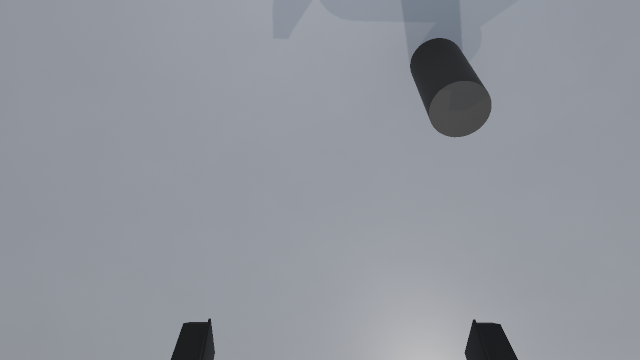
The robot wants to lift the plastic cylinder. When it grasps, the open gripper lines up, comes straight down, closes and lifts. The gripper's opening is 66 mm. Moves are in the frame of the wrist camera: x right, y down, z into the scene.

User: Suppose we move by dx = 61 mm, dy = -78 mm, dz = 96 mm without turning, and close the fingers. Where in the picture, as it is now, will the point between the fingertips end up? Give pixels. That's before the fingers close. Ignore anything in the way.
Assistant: [473, 91]

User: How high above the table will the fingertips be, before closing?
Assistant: 25 mm

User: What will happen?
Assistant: It's held firmly, and lifts cleanly.

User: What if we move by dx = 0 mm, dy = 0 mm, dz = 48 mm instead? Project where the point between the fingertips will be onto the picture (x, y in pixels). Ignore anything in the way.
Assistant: [336, 296]

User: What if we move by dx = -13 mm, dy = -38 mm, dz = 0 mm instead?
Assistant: [289, 189]

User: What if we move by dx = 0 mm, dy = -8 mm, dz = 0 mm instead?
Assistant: [341, 304]
